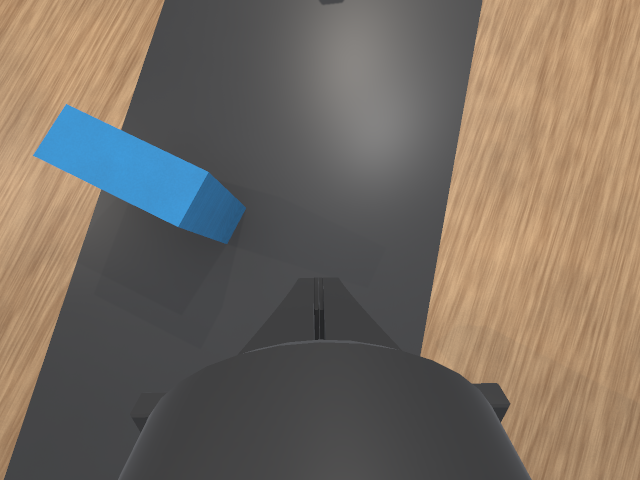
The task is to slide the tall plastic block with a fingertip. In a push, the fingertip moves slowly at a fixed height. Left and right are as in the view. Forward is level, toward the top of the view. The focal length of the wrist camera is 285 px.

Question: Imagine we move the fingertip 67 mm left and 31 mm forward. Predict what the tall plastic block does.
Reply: It slides, and turns clockwise by about 10° (seen from above).

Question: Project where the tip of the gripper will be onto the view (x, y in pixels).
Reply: (159, 220)

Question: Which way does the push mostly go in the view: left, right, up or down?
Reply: left
